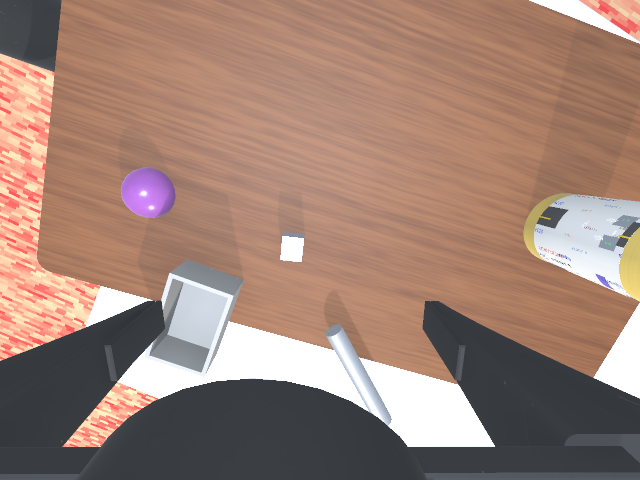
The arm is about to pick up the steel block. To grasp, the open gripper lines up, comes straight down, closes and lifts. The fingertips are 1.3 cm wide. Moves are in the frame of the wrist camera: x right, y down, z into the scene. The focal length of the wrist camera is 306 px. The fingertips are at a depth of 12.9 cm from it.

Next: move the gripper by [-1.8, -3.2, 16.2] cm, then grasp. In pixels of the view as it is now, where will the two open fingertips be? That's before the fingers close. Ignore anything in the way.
[231, 239] and [346, 239]

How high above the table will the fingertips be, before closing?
1.3 cm

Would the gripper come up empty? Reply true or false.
false
